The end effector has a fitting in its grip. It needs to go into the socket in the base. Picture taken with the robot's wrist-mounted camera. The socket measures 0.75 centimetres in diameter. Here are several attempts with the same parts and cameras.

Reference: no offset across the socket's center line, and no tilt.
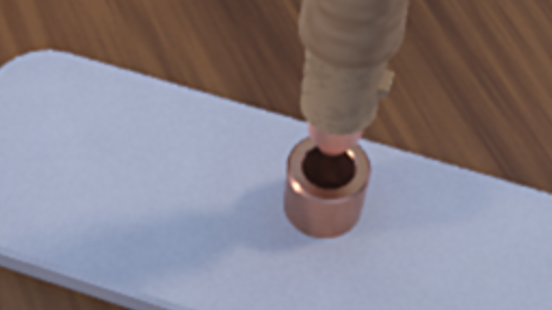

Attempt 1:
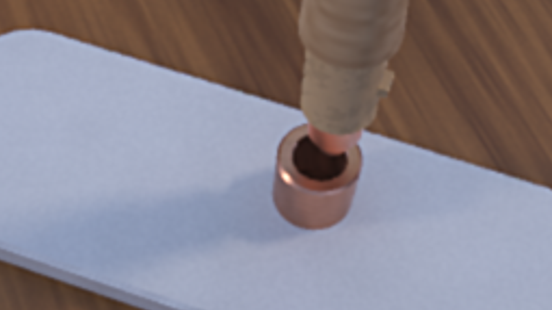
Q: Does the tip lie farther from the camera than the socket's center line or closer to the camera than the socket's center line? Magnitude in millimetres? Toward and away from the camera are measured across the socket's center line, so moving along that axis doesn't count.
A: farther, 1 mm
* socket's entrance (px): [319, 156]
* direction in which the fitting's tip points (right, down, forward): [-0.01, 0.46, 0.89]

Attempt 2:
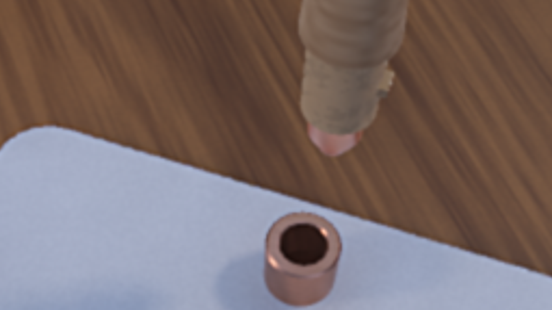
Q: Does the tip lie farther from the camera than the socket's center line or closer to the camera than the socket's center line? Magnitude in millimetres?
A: farther, 3 mm
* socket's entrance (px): [303, 243]
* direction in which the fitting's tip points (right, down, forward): [-0.01, 0.46, 0.89]

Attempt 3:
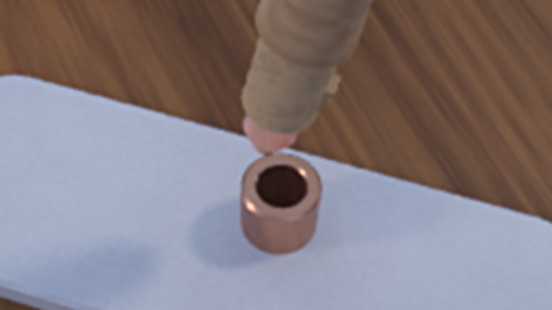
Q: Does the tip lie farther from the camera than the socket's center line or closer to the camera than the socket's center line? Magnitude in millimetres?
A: closer, 1 mm
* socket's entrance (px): [281, 185]
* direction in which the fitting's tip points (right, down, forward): [-0.19, 0.46, 0.87]

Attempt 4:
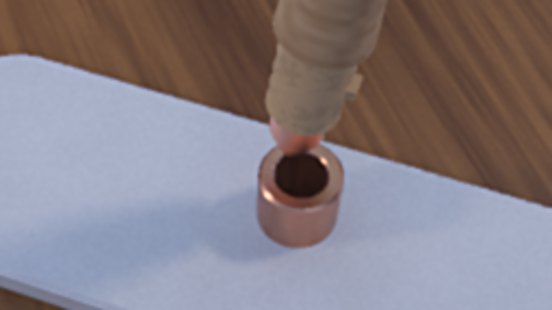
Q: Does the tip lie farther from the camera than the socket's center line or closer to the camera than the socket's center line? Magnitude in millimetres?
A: farther, 2 mm
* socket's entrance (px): [301, 174]
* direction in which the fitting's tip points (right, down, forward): [-0.12, 0.46, 0.88]

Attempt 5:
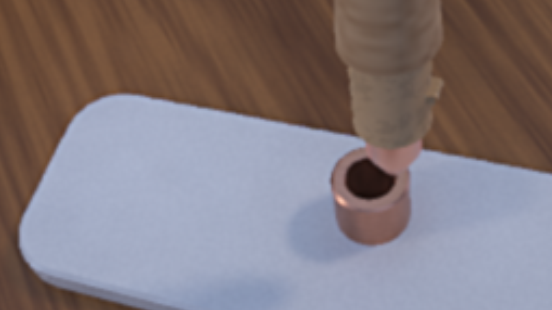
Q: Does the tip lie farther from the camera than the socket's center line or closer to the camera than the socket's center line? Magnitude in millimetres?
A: closer, 7 mm
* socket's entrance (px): [370, 177]
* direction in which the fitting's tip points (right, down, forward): [0.16, 0.53, 0.83]
